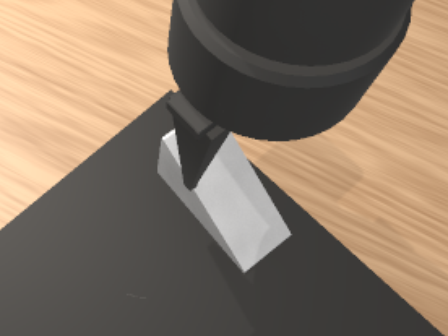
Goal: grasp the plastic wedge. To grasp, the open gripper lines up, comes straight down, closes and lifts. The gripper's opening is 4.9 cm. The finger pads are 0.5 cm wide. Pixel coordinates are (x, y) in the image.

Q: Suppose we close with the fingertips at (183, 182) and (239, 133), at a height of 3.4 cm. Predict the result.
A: It's held firmly, and lifts cleanly.
